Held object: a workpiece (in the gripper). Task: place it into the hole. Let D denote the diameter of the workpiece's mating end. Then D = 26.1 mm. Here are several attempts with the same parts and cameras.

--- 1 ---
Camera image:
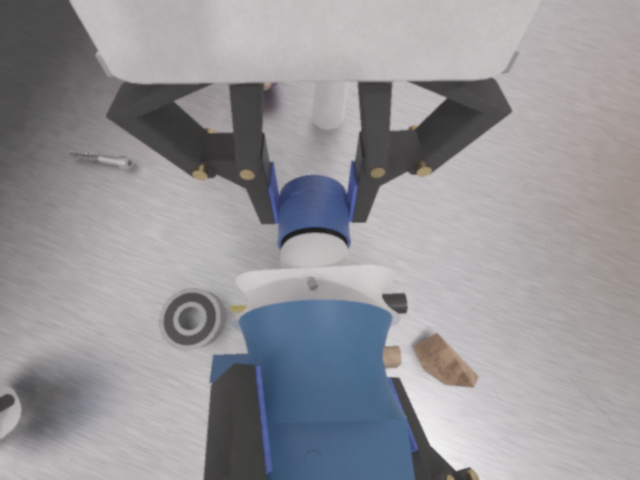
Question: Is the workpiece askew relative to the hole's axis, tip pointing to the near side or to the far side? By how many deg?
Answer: 0°

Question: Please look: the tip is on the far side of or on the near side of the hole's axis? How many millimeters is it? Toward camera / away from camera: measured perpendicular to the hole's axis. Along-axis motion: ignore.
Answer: 0.1 mm to the far side
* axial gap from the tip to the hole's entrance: 2.0 mm

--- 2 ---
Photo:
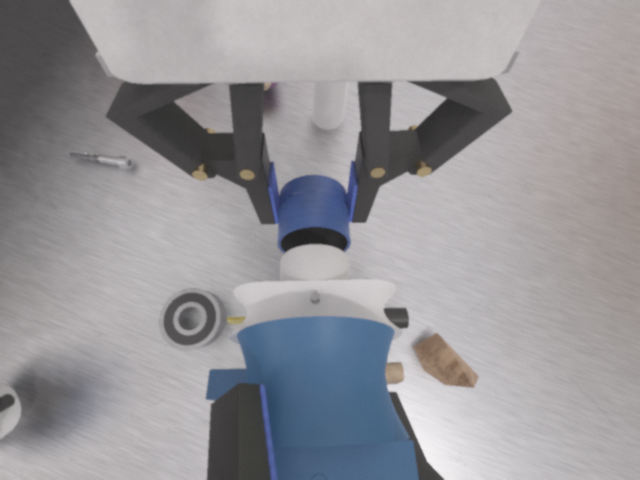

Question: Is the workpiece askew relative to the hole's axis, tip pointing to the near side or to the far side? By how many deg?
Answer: 0°

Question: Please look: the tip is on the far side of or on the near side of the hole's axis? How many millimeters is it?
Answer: 0.0 mm
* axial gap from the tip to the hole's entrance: 6.6 mm

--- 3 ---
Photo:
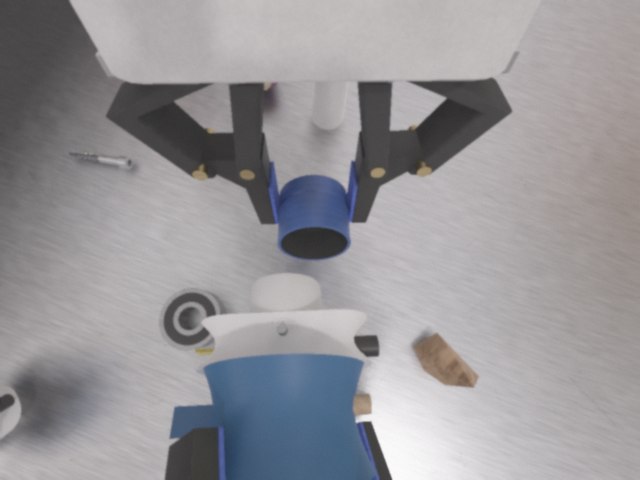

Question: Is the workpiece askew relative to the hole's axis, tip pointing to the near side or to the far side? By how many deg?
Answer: 1° to the far side

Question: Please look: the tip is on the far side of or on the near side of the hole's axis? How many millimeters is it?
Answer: 4.6 mm to the far side
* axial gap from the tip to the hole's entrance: 15.7 mm

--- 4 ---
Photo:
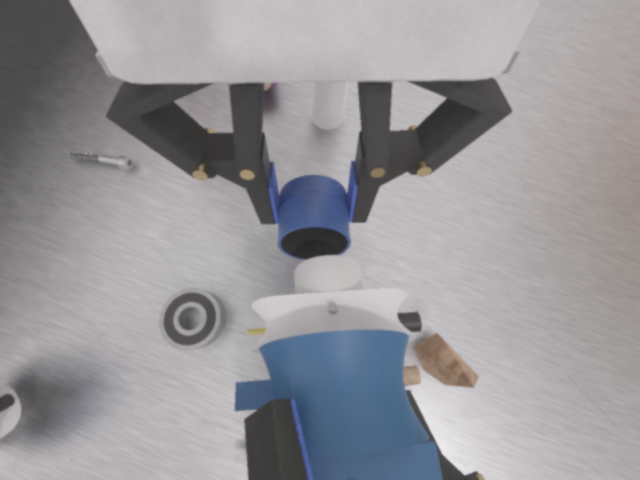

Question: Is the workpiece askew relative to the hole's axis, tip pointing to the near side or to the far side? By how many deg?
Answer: 2° to the near side

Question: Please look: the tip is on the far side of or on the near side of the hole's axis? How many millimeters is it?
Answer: 5.0 mm to the far side
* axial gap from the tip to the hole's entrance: 8.1 mm

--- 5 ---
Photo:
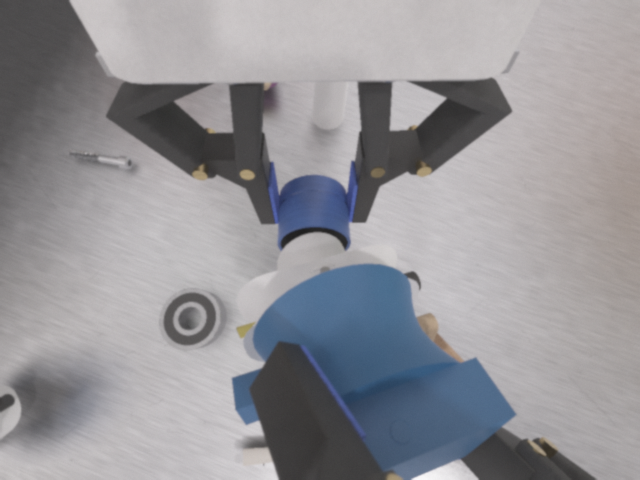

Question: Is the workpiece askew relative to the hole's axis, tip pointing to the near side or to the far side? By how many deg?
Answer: 17° to the far side

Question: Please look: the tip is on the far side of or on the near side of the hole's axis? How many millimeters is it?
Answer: 1.6 mm to the near side
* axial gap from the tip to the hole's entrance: 6.3 mm

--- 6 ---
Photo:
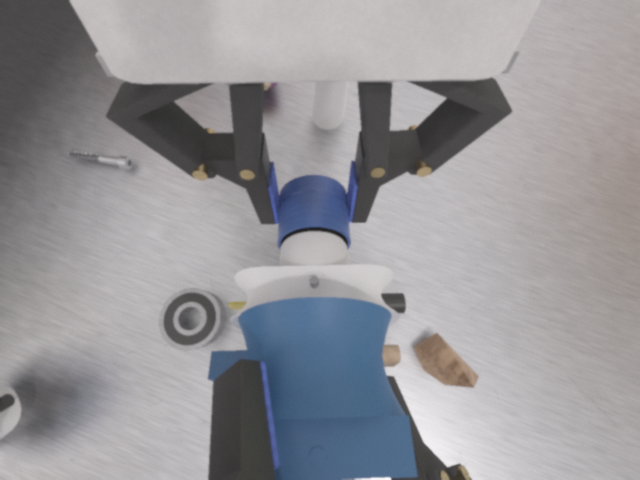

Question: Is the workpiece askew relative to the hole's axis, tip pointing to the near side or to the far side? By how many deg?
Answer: 0°

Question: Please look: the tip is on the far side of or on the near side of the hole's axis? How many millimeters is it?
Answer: 0.0 mm
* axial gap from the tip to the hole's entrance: 1.2 mm

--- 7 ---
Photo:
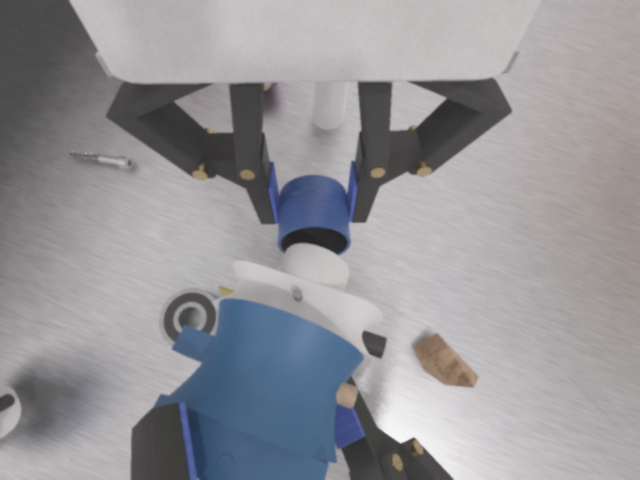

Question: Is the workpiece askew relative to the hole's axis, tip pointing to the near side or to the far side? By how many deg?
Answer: 1° to the far side

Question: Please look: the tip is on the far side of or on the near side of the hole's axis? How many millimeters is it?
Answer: 1.4 mm to the far side
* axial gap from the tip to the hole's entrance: 6.8 mm
